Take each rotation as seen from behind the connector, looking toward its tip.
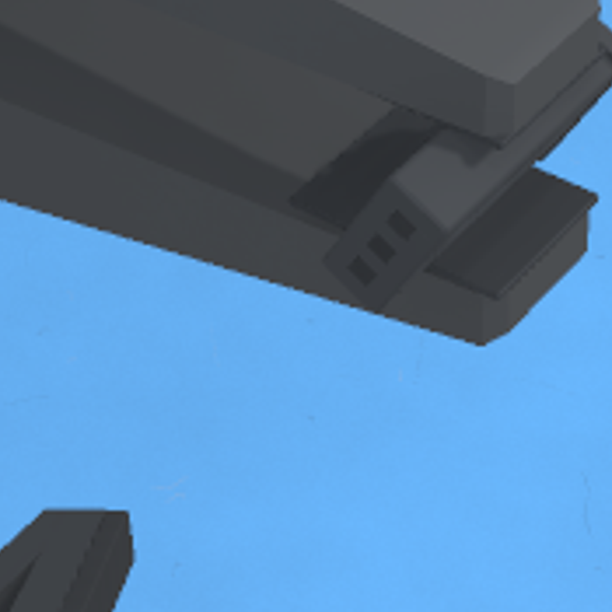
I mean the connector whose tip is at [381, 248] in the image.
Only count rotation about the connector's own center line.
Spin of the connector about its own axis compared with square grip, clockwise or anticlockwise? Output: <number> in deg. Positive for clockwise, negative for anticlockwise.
-29.7
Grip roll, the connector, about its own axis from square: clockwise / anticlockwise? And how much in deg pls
anticlockwise, 29.7 deg
